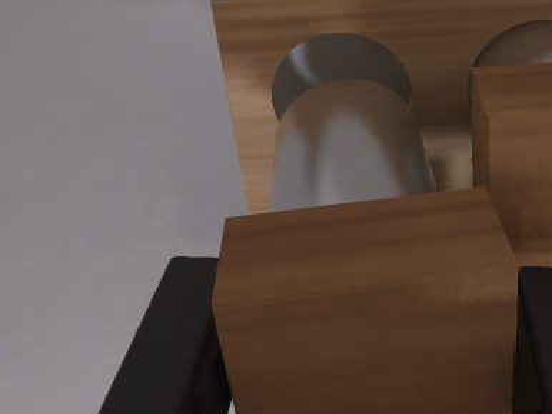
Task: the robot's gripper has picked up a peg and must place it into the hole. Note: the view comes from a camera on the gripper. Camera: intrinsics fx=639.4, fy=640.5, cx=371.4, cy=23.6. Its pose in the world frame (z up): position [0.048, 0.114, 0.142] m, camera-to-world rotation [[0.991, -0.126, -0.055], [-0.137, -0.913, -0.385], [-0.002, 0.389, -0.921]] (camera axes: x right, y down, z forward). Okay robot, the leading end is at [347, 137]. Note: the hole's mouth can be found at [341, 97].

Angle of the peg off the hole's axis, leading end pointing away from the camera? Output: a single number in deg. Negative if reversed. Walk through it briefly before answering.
If it were straight, the peg would be seen about 33° from end-on
It's seen about 33° from end-on
Its back end leans 33 - 33 = 0°
So: 0
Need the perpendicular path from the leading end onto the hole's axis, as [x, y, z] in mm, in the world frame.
[-0.6, 5.4, 0.0]
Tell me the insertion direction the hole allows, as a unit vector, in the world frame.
[0.00, 0.00, -1.00]
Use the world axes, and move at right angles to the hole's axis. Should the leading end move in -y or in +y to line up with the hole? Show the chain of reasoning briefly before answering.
Move right ≈ -1.8 mm, along [0.98, -0.22, 0.00]
Move away from the camera ≈ -5.1 mm, along [-0.22, -0.98, 0.00]
y: -1.8 × -0.22 + -5.1 × -0.98 = 5.4 mm
So: +y
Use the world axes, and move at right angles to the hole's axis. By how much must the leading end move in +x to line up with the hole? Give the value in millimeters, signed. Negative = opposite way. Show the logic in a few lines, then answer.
Move right ≈ -1.8 mm, along [0.98, -0.22, 0.00]
Move away from the camera ≈ -5.1 mm, along [-0.22, -0.98, 0.00]
x: -1.8 × 0.98 + -5.1 × -0.22 = -0.6 mm
So: -0.6
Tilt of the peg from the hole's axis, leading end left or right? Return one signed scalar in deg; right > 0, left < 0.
-6
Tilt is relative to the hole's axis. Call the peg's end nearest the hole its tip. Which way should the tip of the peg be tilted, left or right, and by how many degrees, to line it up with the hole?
Right, 6 degrees
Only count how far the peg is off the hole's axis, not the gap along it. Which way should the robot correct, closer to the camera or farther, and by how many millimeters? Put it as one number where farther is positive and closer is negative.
-5.1 mm
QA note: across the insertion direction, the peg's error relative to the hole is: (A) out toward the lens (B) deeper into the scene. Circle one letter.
B
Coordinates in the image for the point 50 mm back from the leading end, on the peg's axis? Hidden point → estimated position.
[370, 333]
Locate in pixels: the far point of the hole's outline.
[337, 156]
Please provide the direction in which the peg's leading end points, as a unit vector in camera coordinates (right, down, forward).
[-0.10, -0.38, 0.92]
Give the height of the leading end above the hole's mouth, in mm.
7.8 mm
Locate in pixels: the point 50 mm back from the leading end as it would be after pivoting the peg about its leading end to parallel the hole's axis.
[333, 336]
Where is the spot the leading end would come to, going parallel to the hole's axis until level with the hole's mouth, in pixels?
[348, 118]
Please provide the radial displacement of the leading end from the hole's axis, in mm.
5.4 mm
